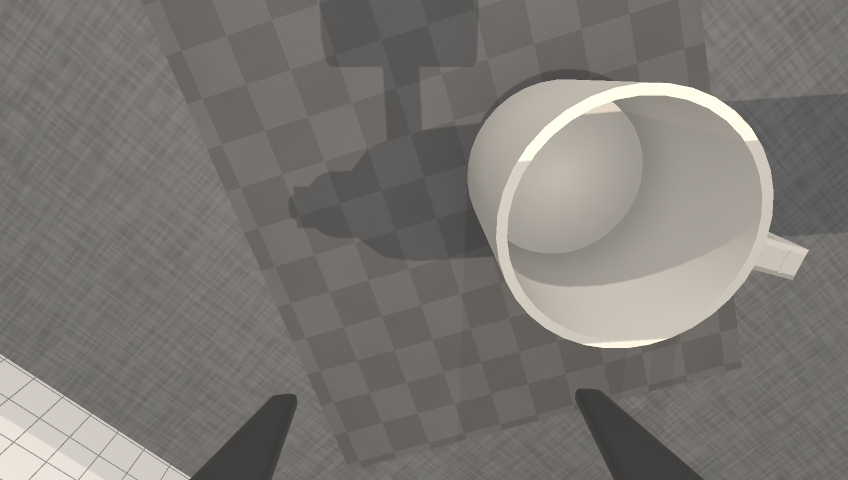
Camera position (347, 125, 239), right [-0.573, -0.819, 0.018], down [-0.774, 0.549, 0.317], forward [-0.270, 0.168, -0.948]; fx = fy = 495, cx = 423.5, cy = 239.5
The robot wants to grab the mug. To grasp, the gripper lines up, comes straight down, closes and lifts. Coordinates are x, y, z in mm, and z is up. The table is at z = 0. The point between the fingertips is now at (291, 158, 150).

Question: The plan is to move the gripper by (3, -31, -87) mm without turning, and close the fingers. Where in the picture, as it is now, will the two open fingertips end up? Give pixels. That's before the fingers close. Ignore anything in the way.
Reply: (411, 205) and (572, 203)

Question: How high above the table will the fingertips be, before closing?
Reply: 63 mm

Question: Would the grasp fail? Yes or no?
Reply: No
